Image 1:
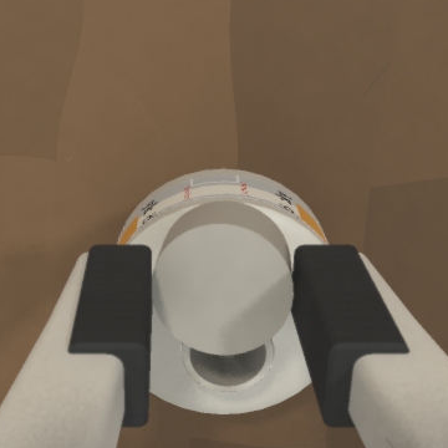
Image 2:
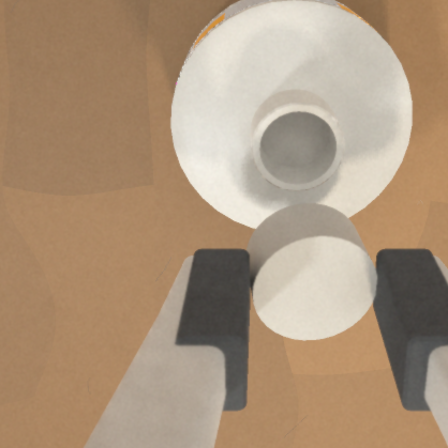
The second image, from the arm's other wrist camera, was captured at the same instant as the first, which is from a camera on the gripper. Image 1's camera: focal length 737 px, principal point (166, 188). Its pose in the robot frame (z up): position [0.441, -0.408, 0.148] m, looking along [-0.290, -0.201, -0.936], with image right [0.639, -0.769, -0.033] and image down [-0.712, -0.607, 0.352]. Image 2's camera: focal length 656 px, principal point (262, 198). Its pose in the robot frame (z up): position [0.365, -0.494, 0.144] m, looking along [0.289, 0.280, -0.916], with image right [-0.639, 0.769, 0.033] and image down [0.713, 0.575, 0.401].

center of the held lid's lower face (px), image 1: (225, 262)
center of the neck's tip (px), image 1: (227, 354)
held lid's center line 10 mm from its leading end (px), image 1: (221, 286)
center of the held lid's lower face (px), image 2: (303, 253)
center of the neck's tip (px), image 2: (298, 148)
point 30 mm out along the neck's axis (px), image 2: (316, 220)
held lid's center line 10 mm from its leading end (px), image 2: (313, 284)
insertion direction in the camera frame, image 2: [-0.03, -0.40, 0.92]
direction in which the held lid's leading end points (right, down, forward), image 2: [-0.13, -0.46, 0.88]
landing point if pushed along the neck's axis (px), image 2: (301, 246)
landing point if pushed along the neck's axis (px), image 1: (224, 254)

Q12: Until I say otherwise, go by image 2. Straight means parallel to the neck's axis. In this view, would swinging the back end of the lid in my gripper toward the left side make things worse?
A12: No

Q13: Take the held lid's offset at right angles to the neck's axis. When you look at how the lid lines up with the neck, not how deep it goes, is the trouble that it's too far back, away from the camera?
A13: Yes

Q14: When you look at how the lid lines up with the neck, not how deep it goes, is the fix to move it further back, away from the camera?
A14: No

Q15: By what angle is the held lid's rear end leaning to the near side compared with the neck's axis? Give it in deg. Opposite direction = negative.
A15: -5

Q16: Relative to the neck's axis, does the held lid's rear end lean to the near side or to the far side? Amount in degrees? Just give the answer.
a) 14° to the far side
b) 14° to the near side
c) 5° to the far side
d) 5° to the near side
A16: c

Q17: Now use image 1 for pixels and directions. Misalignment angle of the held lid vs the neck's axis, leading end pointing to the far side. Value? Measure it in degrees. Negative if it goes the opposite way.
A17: 5
